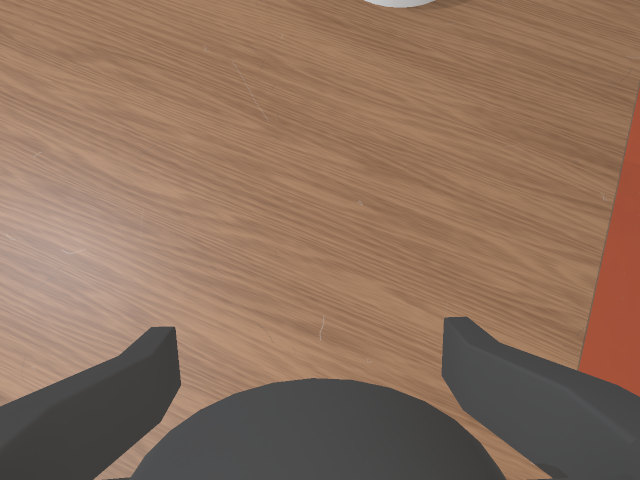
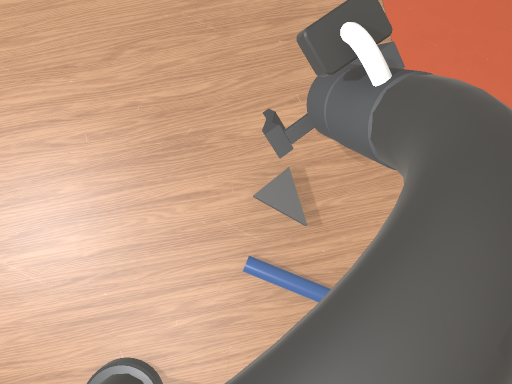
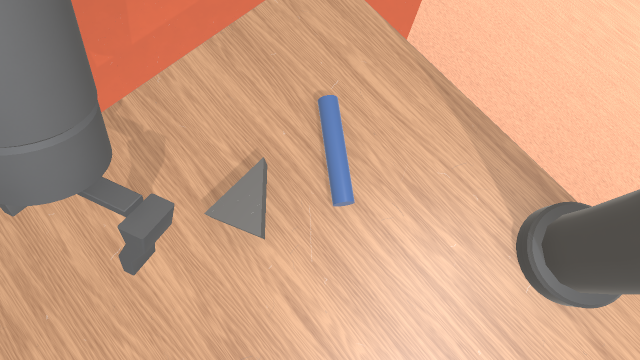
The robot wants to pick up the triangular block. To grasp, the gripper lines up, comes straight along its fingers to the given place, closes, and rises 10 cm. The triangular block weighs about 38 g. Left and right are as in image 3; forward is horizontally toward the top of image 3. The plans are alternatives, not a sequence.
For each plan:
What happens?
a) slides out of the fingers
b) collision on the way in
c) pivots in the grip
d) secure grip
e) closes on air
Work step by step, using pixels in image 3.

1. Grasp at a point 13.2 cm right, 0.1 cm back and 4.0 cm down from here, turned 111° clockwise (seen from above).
Open fingertips: [231, 278] and [311, 200]
Their height above the table: 3.0 cm
Way in: clear.
Between the pads: nothing. They close 0.9 cm short of it.
Answer: e

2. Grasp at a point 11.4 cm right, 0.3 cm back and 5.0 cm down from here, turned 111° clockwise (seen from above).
Open fingertips: [211, 280] and [290, 205]
Their height above the table: 2.0 cm
Way in: clear.
The fingers overlap it by 0.5 cm from their tips.
They meet a corner or a slope.
That's too steep for friction to hold.
Answer: a
